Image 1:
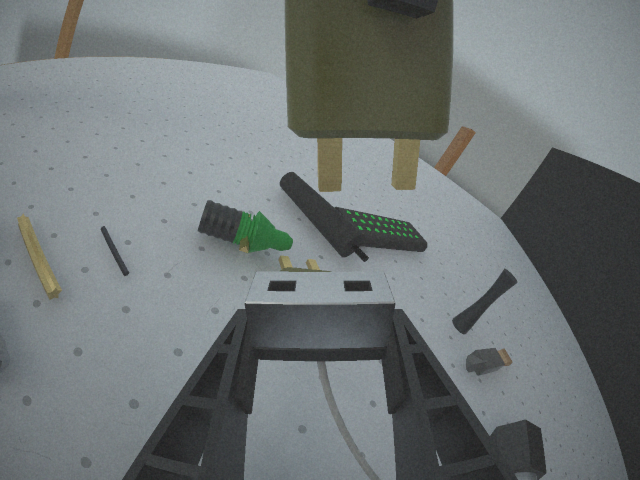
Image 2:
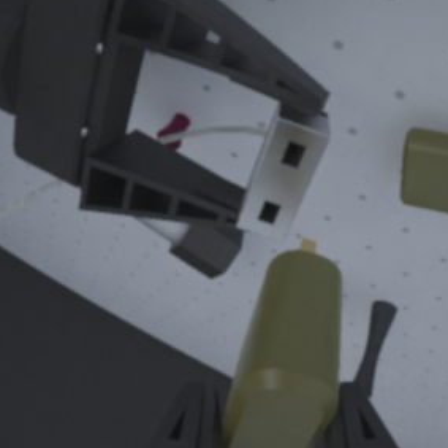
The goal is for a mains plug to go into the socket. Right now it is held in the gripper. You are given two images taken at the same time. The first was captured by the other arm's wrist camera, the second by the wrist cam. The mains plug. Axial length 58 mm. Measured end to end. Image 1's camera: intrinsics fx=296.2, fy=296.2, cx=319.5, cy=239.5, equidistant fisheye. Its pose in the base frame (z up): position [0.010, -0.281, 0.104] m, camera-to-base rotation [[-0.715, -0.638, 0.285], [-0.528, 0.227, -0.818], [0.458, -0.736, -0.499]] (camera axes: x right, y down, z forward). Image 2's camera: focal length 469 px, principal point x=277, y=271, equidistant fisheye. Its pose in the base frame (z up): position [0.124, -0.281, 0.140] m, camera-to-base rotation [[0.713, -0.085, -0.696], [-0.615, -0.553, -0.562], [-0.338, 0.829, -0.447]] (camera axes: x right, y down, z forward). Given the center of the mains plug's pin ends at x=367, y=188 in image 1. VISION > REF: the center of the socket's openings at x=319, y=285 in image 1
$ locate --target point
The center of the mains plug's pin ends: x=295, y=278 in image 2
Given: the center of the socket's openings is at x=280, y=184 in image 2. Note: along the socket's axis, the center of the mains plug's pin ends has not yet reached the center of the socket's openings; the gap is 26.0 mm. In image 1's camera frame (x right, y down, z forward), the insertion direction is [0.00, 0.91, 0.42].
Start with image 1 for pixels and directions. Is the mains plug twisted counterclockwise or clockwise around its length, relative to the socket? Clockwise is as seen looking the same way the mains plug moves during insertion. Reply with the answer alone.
counterclockwise
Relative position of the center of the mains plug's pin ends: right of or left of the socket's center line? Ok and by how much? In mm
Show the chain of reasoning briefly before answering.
Leading end at x=367, y=188, socket at x=319, y=285
Gap along the axis ≈ 26.0 mm
Pushed straight in, it lands at x=362, y=267
Its miss has a component of 41.4 px right
Scale that way ≈ 3.27 px/mm
Offset = 41.4 / 3.27 = 12.7 mm
Final answer: 12.7 mm right
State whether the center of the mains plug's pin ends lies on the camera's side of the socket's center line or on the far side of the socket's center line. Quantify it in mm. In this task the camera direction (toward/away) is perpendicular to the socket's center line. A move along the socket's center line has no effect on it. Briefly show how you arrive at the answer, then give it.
Image 1: leading end at x=367, y=188, socket at x=319, y=285
Image 2: leading end at x=295, y=278, socket at x=280, y=184
Let g be the gap along the axis, d the offset away from image 1's camera, and s the offset to the right in image 1
s ≈ 12.7 mm
In image 1 it looks 27.5 mm out along the axis: 0.83 g + 0.55 d - 0.05 s = 27.5
In image 2 it looks 6.6 mm across the axis (right is positive): 0.94 d - 0.35 s = 6.6
Solving: g = 26.1 mm, d = 11.7 mm
Final answer: 11.7 mm to the far side
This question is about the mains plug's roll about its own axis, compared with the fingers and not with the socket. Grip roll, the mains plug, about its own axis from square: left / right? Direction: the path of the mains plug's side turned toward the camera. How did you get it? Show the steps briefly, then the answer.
Across its leading end, its midline runs from x=318, y=190 to x=412, y=188
Square in the fingers, that would run from x=321, y=194 to x=407, y=184
So it's rolled about 15° left
Final answer: left
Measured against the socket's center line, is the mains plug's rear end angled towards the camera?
yes
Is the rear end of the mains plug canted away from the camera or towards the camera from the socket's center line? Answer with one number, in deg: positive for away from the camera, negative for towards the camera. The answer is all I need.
-5
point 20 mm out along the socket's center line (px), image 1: x=319, y=221
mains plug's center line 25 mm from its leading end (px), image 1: x=370, y=101
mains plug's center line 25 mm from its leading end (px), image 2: x=285, y=338
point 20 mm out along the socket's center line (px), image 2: x=277, y=217
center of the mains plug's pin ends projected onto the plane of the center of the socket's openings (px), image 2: x=296, y=229
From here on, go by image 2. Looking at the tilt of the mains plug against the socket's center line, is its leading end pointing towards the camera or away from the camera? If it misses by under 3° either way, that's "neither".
neither
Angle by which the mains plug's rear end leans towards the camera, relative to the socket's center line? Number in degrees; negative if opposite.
2
